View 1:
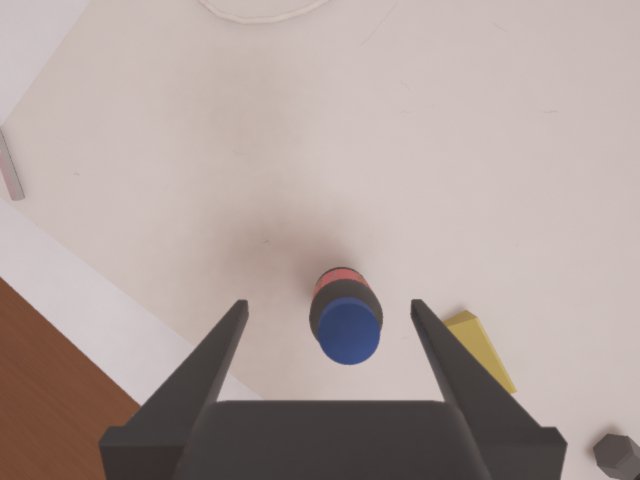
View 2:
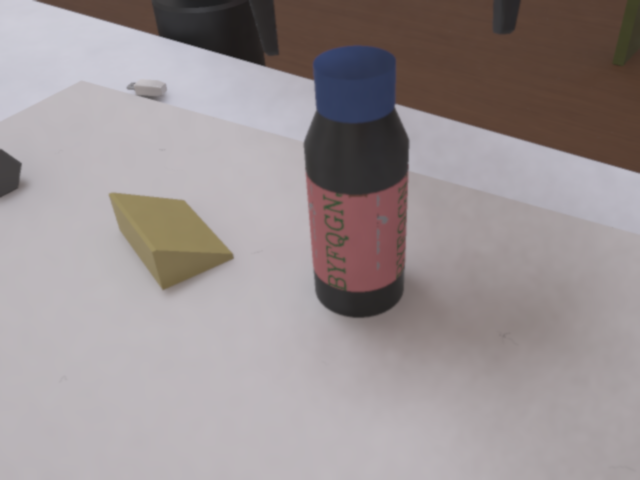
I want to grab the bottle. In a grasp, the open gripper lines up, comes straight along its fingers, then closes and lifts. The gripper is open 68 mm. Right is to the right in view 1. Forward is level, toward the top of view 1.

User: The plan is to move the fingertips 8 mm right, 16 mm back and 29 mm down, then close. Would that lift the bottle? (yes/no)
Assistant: yes

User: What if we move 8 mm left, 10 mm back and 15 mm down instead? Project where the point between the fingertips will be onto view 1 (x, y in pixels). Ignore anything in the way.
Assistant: (312, 323)

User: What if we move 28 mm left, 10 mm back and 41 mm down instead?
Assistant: (274, 311)
